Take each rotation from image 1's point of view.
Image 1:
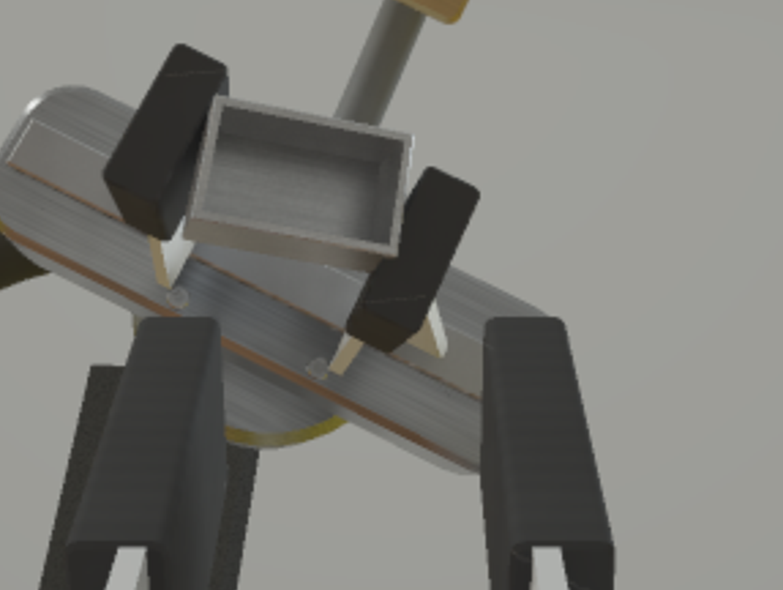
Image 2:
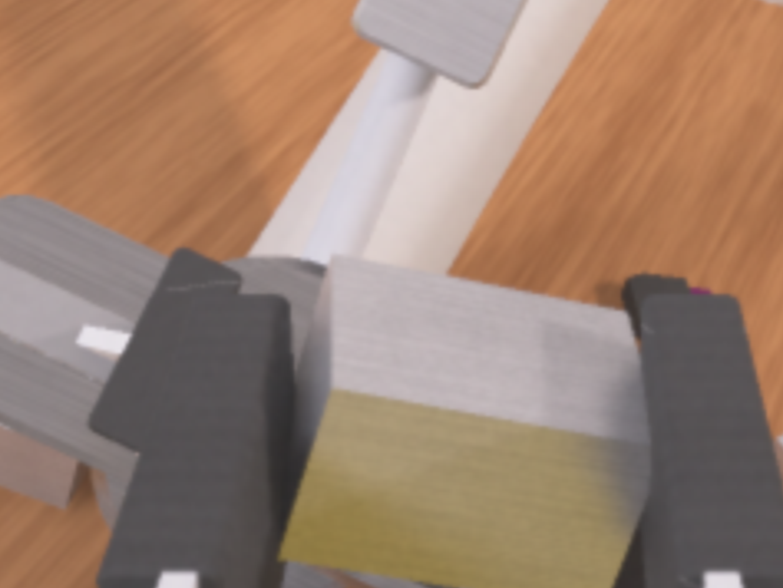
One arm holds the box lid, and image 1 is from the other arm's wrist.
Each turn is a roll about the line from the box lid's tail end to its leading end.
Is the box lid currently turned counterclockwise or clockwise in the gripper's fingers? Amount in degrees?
counterclockwise, 17°
